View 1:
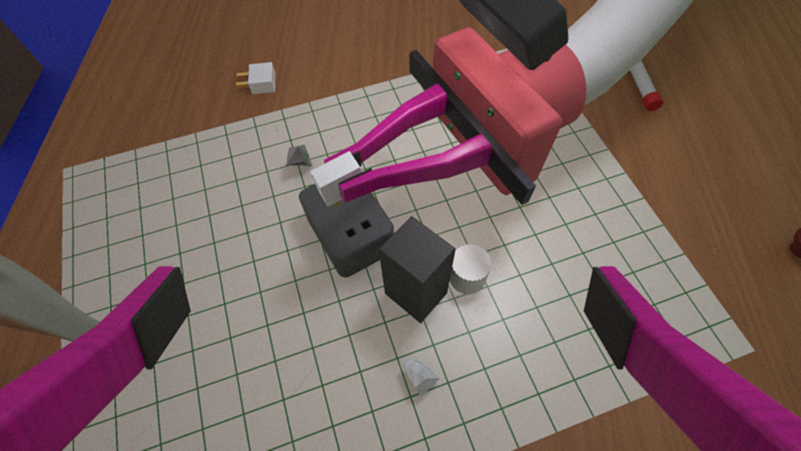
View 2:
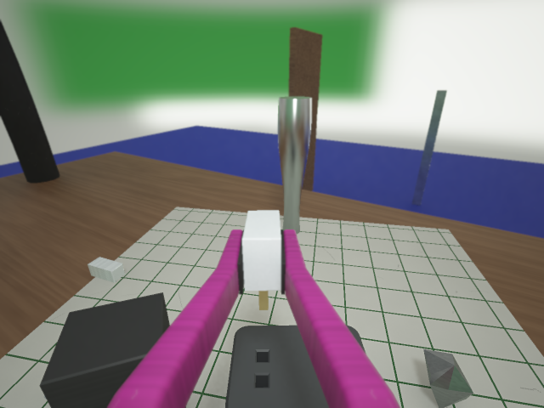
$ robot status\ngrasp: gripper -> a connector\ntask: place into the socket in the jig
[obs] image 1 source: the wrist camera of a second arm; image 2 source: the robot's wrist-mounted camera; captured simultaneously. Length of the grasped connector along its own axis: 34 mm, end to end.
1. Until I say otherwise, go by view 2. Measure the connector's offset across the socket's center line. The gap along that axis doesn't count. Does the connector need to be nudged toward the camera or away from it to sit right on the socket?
Toward it
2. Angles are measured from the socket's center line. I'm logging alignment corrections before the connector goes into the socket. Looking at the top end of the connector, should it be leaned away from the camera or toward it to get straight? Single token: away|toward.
toward
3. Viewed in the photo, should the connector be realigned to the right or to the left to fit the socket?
Left
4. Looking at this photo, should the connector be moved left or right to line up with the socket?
It should be moved left.
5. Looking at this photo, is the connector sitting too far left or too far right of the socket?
It's sitting too far right.
